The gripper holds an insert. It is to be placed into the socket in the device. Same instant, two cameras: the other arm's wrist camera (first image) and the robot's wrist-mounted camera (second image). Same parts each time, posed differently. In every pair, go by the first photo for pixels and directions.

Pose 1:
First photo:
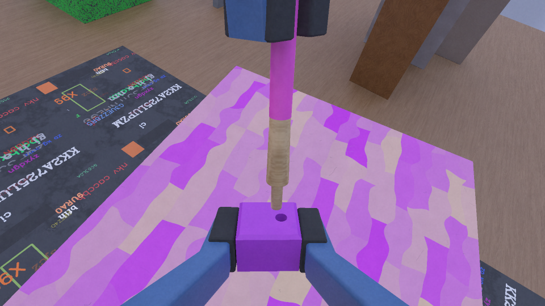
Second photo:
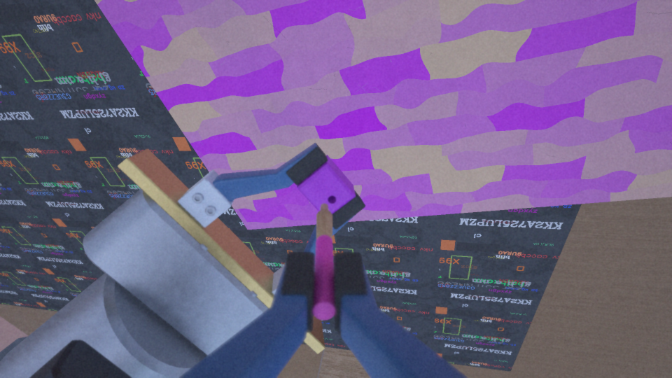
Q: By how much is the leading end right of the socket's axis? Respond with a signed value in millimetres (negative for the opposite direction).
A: -1.8
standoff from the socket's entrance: 7.2 mm

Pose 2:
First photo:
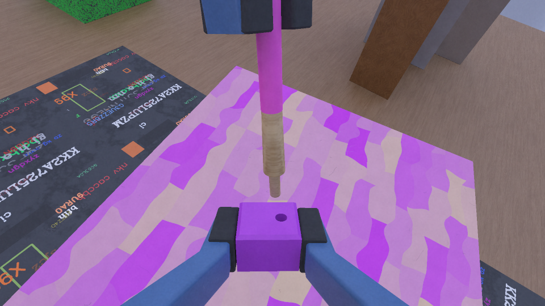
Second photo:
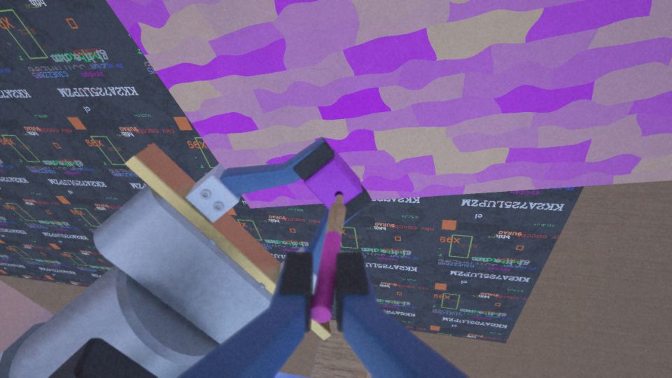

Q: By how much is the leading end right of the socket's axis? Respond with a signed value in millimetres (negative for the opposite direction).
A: -2.3
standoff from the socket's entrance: 8.6 mm

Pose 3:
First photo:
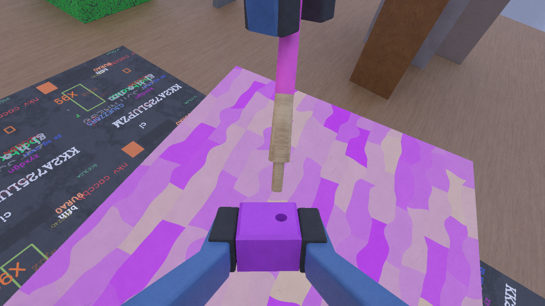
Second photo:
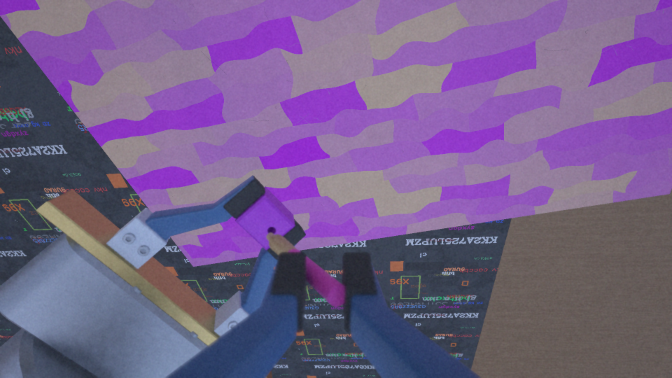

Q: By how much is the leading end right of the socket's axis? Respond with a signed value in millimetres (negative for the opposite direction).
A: -1.9
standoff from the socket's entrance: 10.9 mm

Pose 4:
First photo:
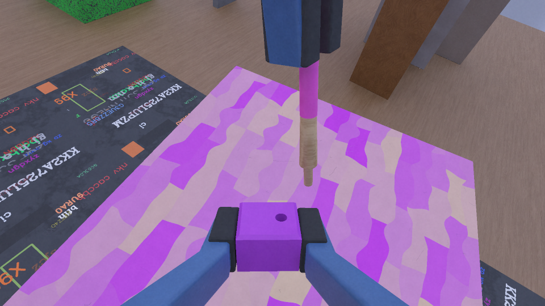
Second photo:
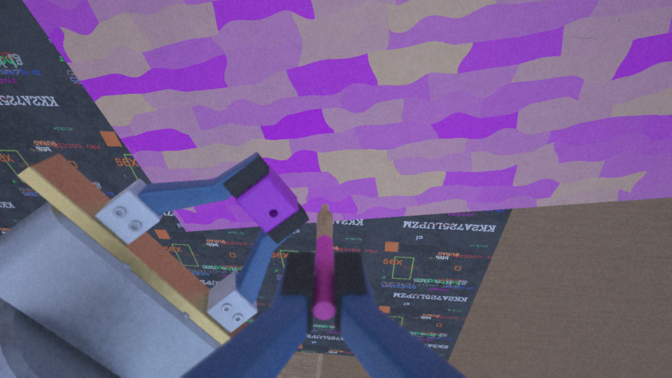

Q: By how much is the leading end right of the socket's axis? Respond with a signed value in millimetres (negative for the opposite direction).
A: +9.2
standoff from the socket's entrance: 0.4 mm
